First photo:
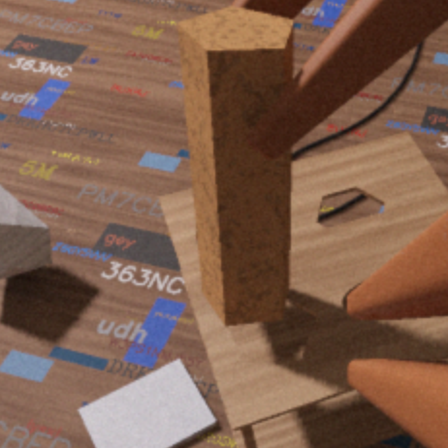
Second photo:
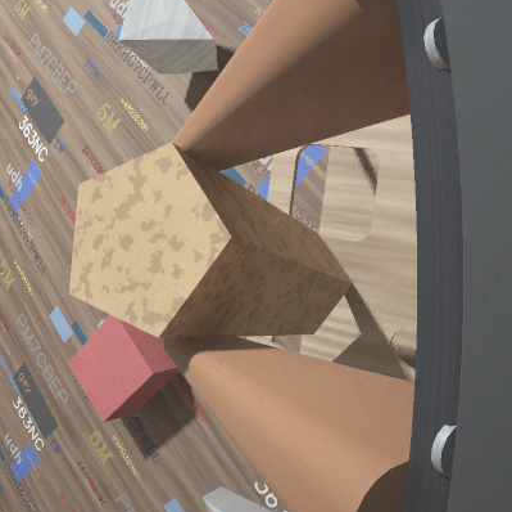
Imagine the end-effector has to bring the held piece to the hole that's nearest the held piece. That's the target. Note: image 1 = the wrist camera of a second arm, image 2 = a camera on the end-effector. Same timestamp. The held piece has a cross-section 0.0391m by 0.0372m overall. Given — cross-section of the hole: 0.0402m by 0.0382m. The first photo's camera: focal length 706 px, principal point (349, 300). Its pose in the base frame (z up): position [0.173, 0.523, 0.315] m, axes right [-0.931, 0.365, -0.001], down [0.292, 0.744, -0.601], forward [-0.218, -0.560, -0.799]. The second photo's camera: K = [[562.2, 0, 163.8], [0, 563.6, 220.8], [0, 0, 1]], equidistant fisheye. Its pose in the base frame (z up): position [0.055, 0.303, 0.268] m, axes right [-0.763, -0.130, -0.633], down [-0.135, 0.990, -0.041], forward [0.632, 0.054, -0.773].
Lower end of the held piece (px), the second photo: (300, 283)
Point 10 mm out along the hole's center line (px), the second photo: (302, 325)
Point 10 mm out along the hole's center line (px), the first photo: (269, 314)
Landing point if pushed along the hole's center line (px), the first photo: (250, 305)
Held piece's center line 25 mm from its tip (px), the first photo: (247, 252)
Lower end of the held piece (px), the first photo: (248, 297)
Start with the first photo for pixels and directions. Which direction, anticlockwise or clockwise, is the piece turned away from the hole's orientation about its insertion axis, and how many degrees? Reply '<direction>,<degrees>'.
anticlockwise,10
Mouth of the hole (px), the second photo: (312, 322)
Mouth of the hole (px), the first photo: (271, 328)
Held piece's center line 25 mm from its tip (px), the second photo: (281, 278)
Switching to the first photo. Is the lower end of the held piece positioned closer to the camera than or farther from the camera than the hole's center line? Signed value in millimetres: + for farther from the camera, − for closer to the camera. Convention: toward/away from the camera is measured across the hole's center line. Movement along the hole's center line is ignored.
14.2
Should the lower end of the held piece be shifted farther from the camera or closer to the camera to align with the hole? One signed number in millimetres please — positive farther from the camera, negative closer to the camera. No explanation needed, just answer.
-14.2
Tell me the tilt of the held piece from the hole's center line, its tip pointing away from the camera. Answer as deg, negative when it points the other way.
-10
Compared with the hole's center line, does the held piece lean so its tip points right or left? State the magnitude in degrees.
6 degrees left
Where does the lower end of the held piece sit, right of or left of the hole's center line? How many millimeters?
7.6 mm left
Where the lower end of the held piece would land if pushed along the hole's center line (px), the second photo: (307, 282)
